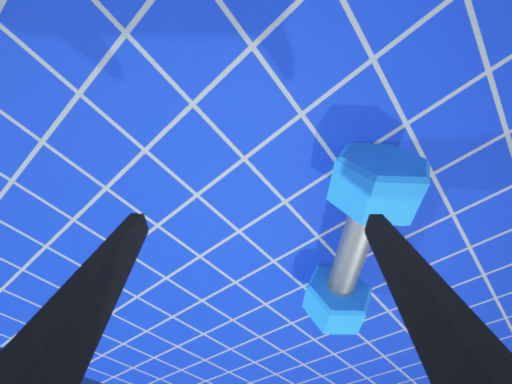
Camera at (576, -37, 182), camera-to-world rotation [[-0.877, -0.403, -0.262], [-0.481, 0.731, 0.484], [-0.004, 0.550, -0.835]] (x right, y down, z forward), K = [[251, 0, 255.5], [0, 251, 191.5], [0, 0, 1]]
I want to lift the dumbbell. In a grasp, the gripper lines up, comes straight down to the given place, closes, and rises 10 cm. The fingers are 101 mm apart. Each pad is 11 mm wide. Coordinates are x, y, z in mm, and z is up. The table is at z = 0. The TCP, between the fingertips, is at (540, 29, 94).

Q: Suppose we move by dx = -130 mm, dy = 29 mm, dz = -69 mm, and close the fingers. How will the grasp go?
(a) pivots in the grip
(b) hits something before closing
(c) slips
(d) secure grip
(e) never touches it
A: d

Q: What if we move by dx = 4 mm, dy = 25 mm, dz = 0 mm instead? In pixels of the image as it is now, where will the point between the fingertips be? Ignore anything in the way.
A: (225, 252)
